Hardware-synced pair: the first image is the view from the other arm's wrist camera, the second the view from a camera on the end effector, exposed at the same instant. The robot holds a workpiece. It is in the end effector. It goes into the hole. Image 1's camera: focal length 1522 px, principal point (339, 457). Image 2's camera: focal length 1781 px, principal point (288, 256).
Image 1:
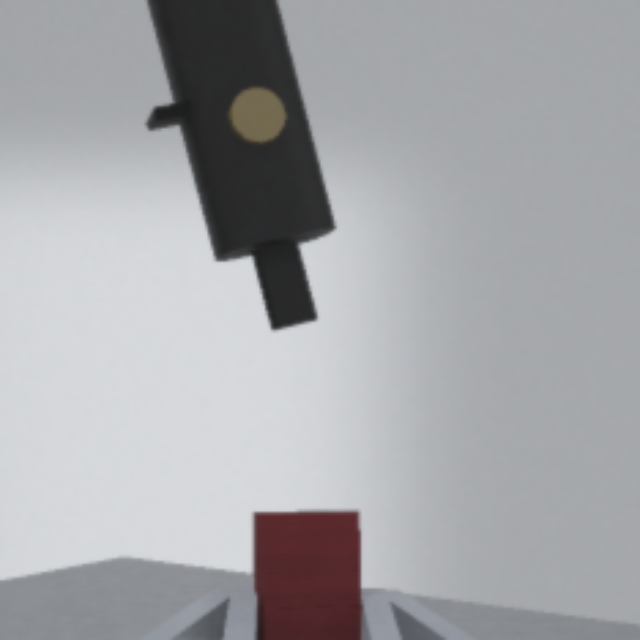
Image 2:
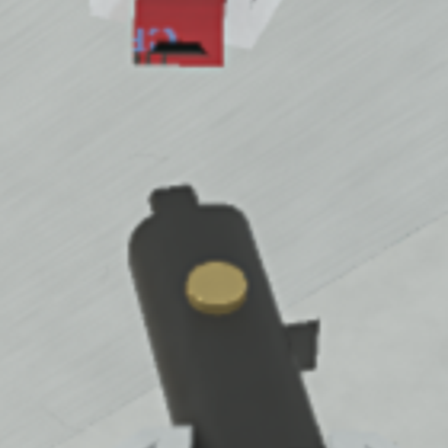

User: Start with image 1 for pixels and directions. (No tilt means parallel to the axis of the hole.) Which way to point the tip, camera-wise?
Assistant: Toward the camera.
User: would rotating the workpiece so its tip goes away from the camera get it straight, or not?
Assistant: no
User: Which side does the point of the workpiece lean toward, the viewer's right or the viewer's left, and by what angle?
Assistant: The viewer's right, 13.6°
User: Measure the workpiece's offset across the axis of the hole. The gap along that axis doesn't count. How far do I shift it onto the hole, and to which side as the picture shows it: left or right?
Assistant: 0.7 mm to the right
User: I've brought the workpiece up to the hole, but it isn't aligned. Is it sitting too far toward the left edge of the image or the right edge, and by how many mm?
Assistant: The left edge, 0.7 mm
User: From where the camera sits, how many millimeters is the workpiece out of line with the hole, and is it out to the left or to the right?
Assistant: 0.7 mm, to the left
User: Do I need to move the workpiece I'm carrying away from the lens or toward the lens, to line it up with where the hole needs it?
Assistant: I need to move it toward the lens.
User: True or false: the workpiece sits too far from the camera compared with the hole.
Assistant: True
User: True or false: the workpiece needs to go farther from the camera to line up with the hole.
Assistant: False
